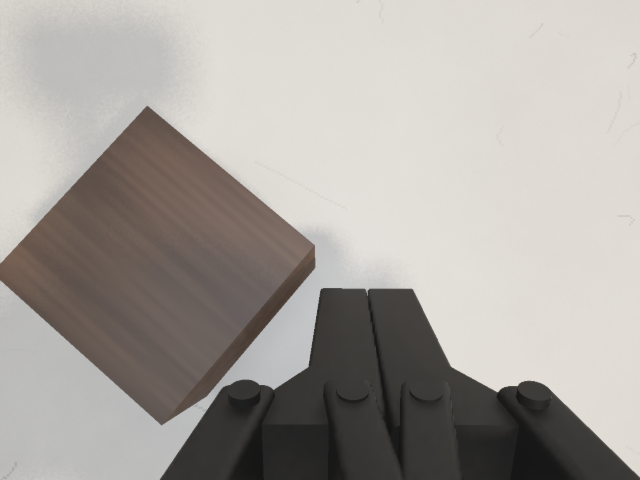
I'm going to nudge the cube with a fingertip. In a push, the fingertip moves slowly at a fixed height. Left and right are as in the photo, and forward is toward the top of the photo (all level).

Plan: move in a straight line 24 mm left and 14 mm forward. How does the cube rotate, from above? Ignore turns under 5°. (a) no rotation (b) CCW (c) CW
b

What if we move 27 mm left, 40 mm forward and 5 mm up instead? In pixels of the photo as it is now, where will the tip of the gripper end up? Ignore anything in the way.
(234, 145)

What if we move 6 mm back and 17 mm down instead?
(359, 362)

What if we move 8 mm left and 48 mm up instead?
(332, 343)

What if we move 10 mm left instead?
(318, 336)
